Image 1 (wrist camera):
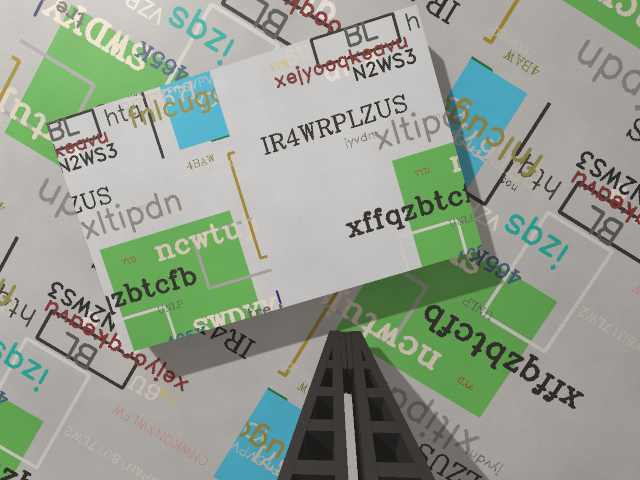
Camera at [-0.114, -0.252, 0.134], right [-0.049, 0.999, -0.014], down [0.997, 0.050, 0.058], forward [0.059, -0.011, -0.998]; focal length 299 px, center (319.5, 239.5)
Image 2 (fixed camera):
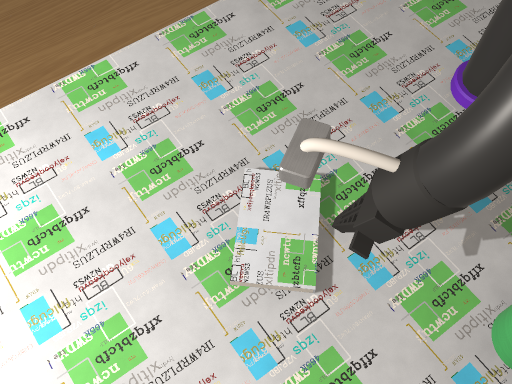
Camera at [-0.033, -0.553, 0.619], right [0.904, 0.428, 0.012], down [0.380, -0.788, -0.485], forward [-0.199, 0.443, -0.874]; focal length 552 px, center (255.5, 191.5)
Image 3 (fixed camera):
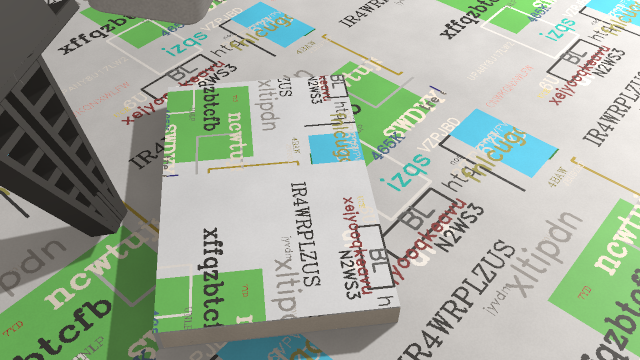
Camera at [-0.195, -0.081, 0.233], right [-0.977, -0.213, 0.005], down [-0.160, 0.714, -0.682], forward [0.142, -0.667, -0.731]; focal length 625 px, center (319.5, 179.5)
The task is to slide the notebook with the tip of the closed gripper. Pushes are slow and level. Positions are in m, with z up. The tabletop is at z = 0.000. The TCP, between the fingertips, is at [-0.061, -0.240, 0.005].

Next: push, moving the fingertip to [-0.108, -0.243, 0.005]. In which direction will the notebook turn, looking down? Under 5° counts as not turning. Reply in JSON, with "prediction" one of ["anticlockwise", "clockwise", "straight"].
{"prediction": "anticlockwise"}

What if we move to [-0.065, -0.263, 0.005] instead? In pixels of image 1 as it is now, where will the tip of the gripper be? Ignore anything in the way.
[294, 331]

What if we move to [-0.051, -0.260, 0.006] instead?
[297, 363]
